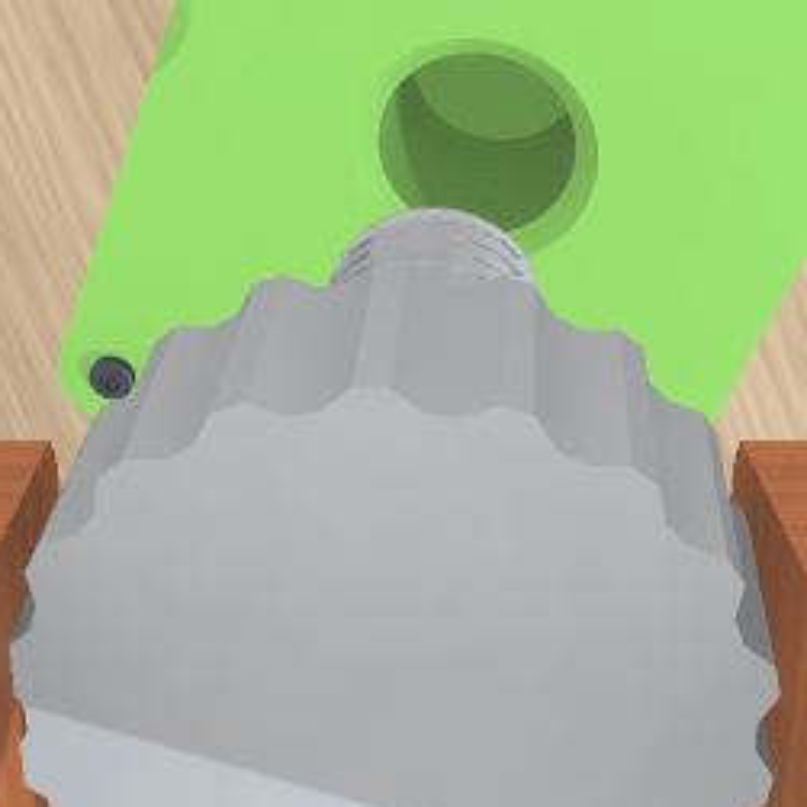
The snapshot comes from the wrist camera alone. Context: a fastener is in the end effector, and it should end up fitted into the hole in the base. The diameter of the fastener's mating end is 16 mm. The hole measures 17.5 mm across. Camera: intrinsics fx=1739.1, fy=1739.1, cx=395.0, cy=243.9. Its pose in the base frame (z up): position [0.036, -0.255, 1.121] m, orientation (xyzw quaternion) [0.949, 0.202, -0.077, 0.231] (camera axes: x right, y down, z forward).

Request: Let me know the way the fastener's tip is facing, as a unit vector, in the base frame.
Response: [-0.16, -0.06, -0.99]
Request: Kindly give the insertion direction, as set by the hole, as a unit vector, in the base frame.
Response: [-0.11, 0.00, -0.99]
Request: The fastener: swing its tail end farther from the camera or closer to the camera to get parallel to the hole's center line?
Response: farther
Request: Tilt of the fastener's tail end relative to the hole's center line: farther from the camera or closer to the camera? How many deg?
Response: 2.9° closer
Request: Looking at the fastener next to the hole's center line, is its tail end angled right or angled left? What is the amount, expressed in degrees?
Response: 3.4° right
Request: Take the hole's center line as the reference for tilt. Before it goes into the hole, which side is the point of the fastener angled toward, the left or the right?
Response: It's angled toward the left.
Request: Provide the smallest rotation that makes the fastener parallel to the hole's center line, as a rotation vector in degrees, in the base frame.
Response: [3, -3, 0]
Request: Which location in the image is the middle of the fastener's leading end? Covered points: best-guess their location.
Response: (435, 300)
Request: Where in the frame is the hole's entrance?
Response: (473, 155)
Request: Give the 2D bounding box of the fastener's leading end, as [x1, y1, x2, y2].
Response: [337, 210, 533, 385]
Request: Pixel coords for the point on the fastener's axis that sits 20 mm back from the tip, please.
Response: (418, 441)
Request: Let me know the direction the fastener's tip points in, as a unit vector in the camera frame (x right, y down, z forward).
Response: [0.07, -0.42, 0.90]
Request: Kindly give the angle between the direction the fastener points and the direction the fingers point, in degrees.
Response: 4.4
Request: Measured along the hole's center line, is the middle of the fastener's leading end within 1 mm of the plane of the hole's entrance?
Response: no
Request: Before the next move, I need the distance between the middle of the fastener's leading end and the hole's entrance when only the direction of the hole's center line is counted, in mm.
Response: 26
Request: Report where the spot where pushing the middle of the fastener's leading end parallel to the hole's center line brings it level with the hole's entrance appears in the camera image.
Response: (471, 159)
